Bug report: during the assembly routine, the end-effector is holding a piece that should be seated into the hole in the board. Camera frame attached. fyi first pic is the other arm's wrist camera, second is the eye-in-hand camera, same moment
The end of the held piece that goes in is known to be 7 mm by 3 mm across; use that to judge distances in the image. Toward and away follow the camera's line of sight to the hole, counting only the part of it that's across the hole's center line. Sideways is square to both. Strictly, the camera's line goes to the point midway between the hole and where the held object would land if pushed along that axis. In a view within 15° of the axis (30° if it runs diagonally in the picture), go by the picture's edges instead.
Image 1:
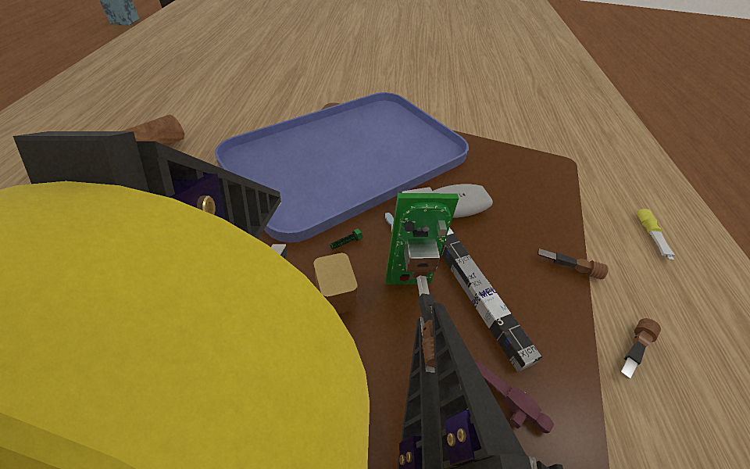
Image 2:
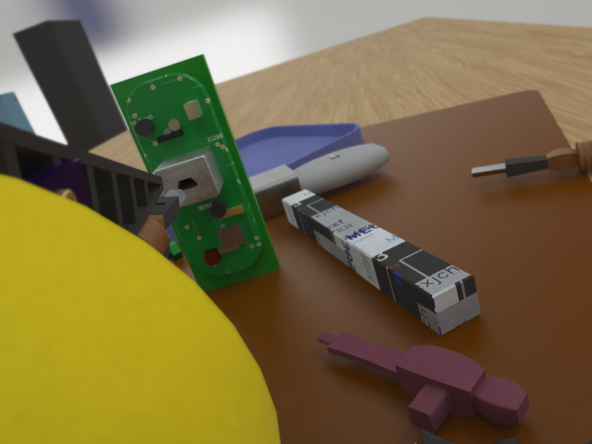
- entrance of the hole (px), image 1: (423, 265)
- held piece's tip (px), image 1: (422, 277)
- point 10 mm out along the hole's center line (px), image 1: (425, 277)
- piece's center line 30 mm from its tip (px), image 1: (429, 318)
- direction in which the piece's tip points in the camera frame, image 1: [-0.07, -0.72, 0.69]
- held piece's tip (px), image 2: (176, 193)
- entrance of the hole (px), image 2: (186, 183)
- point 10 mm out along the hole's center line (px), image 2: (181, 192)
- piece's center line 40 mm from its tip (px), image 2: (146, 233)
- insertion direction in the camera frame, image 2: [-0.04, -0.37, 0.93]
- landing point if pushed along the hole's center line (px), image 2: (181, 185)
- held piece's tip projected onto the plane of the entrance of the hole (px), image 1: (420, 265)
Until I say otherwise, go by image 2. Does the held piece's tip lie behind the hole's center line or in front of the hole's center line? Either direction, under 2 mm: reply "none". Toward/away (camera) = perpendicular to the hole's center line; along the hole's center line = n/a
none
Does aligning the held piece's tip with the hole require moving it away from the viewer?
no
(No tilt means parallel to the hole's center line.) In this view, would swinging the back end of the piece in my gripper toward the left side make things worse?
Yes
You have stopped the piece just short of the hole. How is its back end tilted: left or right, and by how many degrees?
Left, 1.7°
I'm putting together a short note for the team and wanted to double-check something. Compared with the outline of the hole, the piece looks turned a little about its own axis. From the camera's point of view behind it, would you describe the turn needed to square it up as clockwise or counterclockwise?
Counterclockwise
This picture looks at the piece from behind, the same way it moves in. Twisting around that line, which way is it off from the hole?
Clockwise.
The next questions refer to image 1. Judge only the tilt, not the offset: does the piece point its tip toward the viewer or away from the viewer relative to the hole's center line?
away
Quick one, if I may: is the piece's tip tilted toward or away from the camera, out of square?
Away
